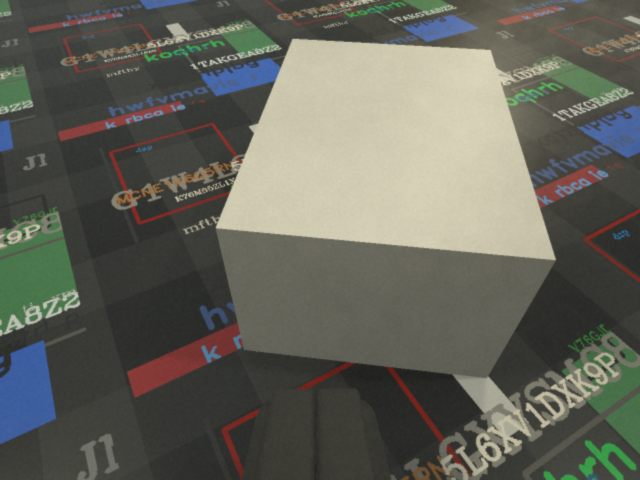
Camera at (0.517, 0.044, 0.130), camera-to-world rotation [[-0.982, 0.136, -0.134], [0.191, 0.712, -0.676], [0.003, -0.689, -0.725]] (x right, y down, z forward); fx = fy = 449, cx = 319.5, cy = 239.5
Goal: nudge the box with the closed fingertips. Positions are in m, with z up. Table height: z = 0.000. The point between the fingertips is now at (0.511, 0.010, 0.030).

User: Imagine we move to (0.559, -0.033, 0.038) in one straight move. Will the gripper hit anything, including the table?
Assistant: No

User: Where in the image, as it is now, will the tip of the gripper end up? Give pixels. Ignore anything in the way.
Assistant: (100, 293)

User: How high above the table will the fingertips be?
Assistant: 0.038 m

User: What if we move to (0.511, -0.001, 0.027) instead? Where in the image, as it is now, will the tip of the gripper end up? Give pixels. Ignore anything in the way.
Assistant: (307, 400)

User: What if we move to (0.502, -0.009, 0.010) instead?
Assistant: (336, 392)
